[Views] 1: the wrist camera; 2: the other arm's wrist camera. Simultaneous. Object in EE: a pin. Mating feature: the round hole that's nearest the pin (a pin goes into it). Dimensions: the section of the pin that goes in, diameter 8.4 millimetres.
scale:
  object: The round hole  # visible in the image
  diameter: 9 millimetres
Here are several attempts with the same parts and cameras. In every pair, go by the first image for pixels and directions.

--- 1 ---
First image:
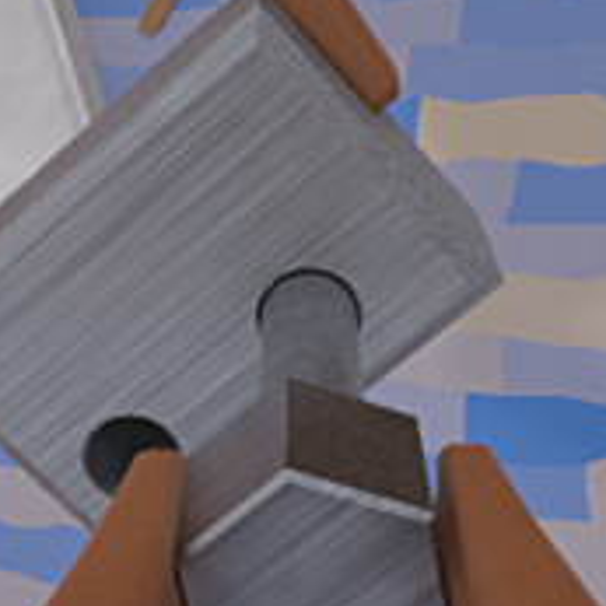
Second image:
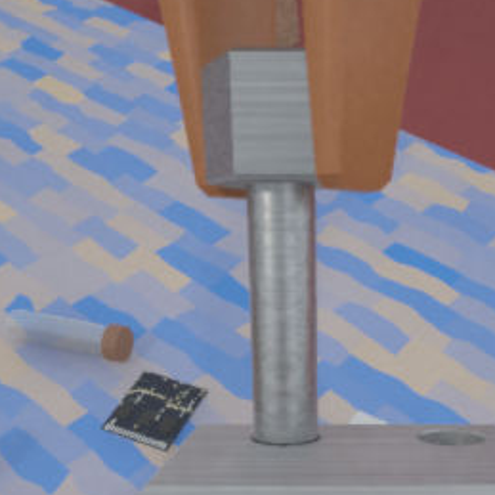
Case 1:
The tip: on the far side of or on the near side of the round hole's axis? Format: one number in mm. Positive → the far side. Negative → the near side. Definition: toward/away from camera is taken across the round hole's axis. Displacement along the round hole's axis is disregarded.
0
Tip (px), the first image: x=309, y=318
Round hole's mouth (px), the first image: x=309, y=317
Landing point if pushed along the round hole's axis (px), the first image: x=309, y=317

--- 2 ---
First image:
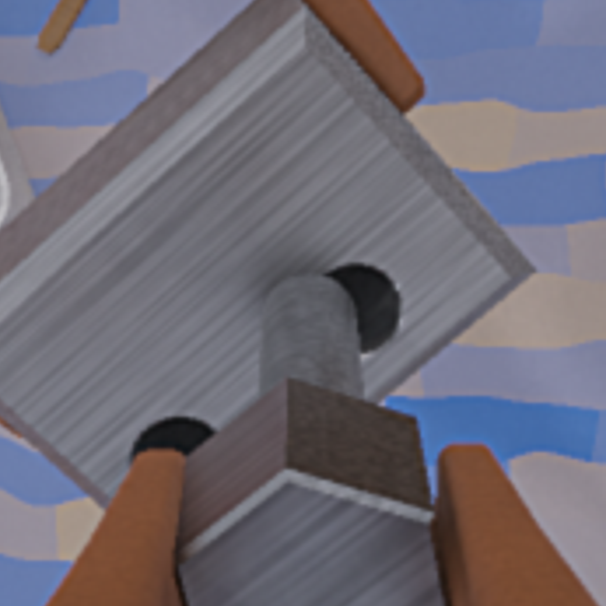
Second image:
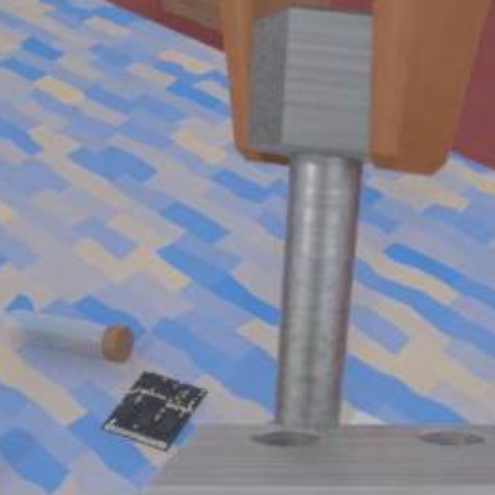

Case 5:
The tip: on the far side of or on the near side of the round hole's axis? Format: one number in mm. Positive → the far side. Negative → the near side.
-2
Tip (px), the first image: x=309, y=318
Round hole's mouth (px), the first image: x=353, y=311
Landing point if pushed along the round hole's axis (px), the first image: x=305, y=306

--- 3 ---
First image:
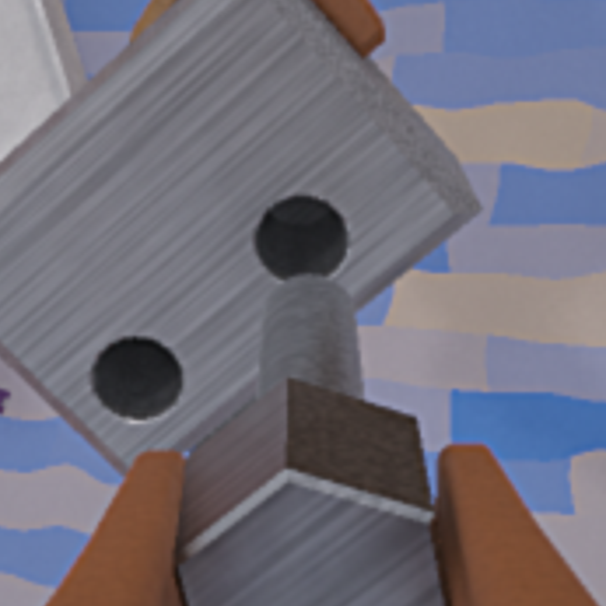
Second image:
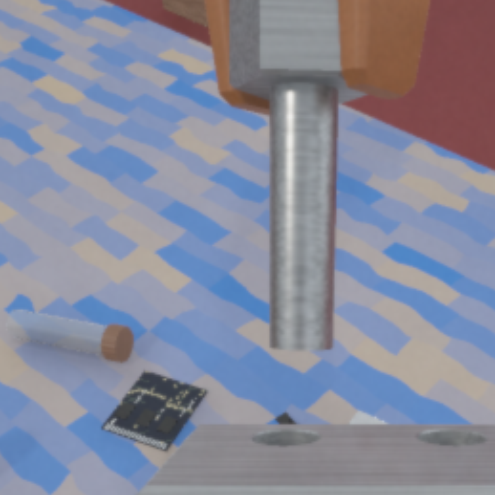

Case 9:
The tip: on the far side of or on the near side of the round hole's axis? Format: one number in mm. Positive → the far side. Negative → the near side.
4
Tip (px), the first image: x=309, y=318
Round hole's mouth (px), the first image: x=302, y=241
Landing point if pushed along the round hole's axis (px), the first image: x=306, y=276

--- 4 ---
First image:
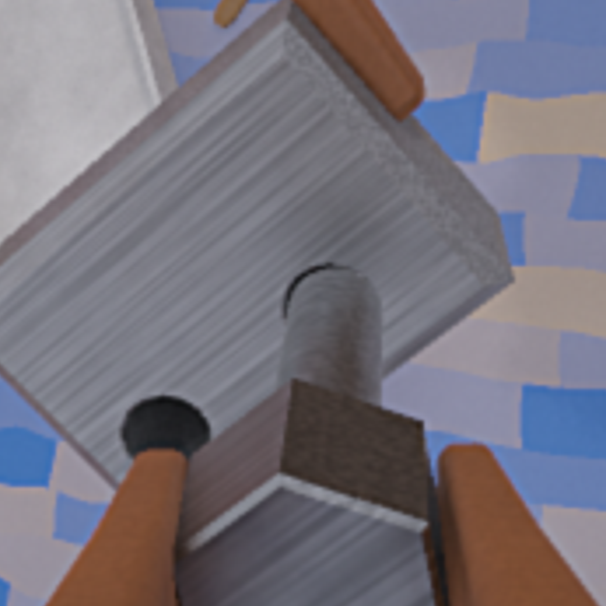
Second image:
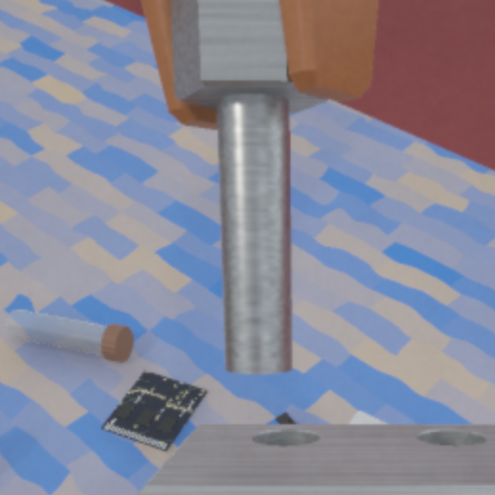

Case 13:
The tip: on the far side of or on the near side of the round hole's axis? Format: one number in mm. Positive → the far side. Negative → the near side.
-4
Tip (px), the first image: x=335, y=311
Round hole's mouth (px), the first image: x=330, y=309
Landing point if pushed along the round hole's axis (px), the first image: x=339, y=274
